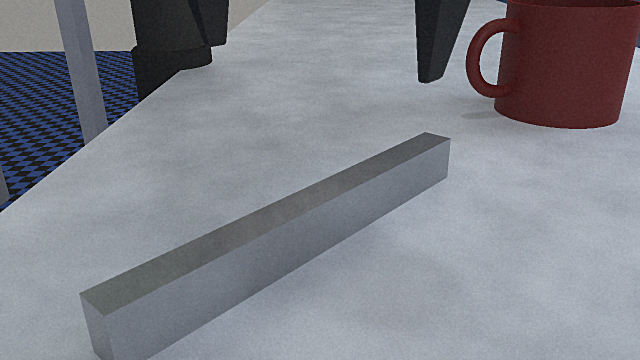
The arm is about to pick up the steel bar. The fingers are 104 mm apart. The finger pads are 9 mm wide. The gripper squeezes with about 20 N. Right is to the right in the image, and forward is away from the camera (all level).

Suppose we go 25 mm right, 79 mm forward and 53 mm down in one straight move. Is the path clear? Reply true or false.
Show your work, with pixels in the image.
Path of the gripper's tip: [305, 60] to [356, 126]
Height above the table: 83 mm to 30 mm
Nothing is in the way.
Answer: true
